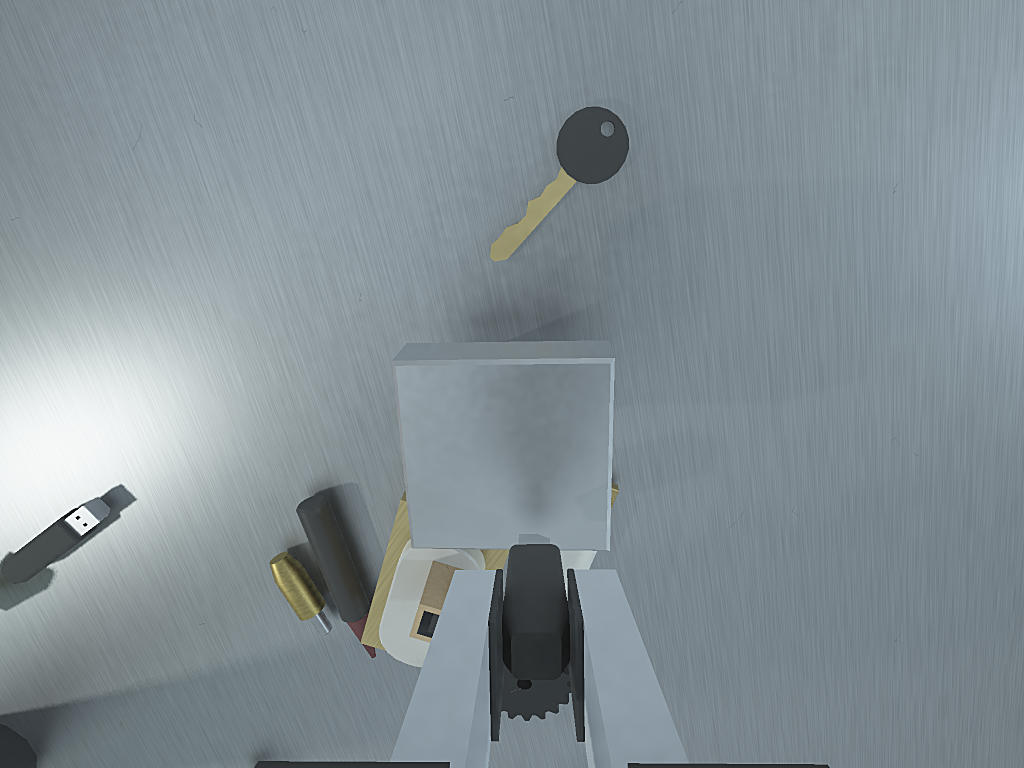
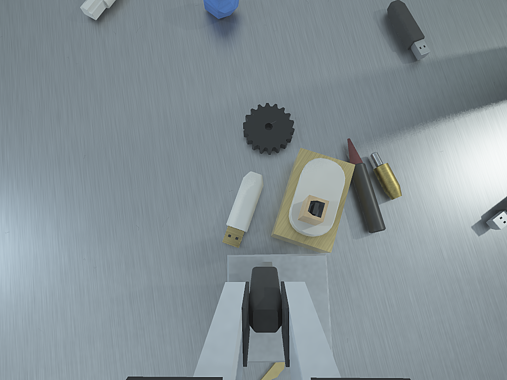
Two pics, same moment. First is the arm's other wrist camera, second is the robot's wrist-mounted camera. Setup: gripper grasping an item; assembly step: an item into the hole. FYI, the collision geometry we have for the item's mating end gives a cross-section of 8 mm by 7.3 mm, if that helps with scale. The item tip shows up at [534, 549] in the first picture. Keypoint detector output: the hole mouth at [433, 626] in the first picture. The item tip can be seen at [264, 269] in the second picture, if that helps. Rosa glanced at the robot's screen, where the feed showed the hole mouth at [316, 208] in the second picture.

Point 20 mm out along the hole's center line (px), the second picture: [325, 201]

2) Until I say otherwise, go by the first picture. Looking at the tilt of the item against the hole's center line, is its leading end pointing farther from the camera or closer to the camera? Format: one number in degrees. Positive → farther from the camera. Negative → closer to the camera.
+16

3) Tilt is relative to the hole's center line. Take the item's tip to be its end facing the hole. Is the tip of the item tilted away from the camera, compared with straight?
Yes

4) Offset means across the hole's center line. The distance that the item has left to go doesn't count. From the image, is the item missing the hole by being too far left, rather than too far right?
No
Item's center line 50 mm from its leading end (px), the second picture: [265, 319]
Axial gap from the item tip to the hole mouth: 8.8 mm

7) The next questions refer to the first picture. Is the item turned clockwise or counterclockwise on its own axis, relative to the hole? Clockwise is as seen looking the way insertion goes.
Counterclockwise

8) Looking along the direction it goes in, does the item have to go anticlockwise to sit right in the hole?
No
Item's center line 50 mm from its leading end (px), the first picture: [536, 653]

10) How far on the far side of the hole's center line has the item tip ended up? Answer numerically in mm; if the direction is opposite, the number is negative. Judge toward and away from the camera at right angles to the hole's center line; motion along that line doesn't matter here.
-36.1
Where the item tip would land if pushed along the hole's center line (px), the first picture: [535, 529]
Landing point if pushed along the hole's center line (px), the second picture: [263, 268]
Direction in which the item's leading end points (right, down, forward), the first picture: [0.04, -0.08, 1.00]

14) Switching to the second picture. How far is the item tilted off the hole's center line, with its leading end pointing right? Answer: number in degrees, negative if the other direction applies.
+2
